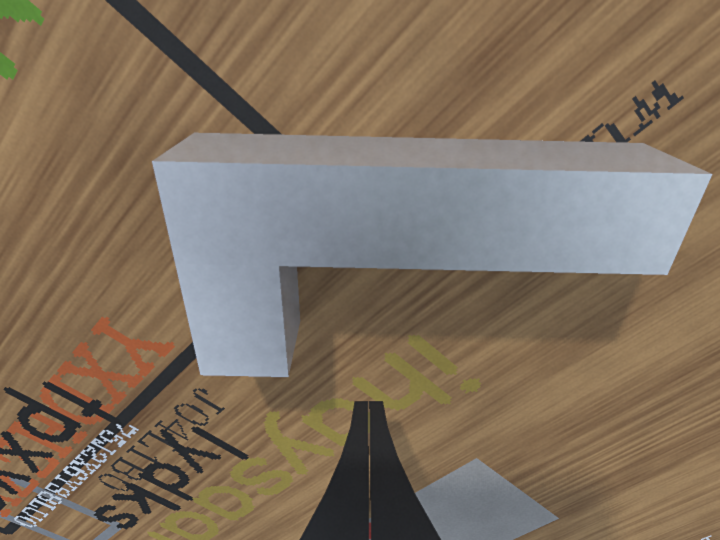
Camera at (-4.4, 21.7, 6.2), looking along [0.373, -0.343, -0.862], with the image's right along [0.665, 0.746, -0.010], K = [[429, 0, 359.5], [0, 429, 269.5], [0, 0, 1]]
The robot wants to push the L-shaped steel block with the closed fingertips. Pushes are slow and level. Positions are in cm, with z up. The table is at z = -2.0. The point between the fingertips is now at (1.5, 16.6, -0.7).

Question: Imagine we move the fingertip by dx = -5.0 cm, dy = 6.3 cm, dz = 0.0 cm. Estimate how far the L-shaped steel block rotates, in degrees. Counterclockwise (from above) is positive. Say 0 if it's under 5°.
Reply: 22
